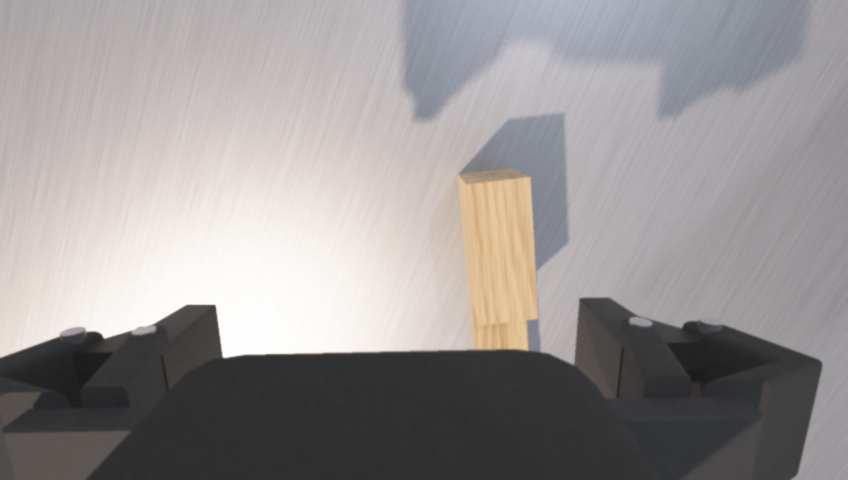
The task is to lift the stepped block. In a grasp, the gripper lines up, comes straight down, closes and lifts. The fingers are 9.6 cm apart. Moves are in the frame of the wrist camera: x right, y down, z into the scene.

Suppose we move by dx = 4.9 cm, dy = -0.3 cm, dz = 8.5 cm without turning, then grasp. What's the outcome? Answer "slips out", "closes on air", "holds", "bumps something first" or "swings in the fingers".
holds

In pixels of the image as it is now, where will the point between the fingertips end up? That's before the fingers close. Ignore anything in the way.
[515, 292]

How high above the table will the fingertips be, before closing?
2.3 cm
